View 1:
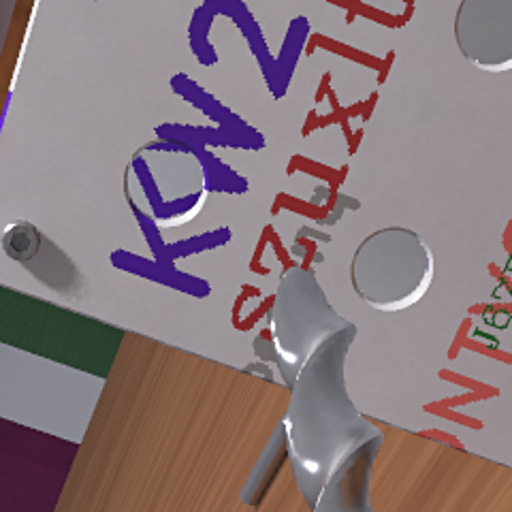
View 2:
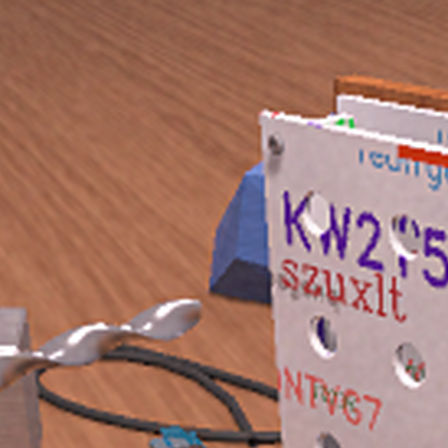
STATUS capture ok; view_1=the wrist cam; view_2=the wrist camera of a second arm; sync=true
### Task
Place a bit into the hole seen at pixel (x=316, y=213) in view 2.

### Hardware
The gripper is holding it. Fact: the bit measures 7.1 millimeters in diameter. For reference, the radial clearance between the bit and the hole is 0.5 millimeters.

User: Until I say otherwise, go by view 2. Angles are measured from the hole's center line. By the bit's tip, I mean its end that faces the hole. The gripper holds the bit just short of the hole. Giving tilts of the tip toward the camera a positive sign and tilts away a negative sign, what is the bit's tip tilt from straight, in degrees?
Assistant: +9°
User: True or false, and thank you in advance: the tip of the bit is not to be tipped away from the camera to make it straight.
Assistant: False
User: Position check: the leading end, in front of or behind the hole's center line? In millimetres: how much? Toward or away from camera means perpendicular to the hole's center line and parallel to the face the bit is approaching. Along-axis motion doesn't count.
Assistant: Behind, 4 mm
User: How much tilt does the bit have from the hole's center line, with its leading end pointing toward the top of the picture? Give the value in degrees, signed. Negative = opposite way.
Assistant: 0
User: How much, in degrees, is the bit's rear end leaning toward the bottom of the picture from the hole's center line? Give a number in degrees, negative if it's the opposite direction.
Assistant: 0
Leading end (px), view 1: [307, 301]
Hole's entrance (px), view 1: [165, 183]
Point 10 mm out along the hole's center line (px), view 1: [166, 204]
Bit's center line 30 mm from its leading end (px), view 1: [343, 481]
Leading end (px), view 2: [196, 312]
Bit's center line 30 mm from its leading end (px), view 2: [49, 356]
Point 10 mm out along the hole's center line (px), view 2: [277, 223]
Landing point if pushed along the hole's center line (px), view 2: [321, 275]
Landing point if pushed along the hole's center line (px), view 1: [280, 219]
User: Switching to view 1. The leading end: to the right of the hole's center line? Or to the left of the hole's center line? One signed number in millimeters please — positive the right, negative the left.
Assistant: 12
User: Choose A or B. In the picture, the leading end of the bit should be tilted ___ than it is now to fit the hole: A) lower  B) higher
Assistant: A
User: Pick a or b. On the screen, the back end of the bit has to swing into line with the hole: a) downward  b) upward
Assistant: b
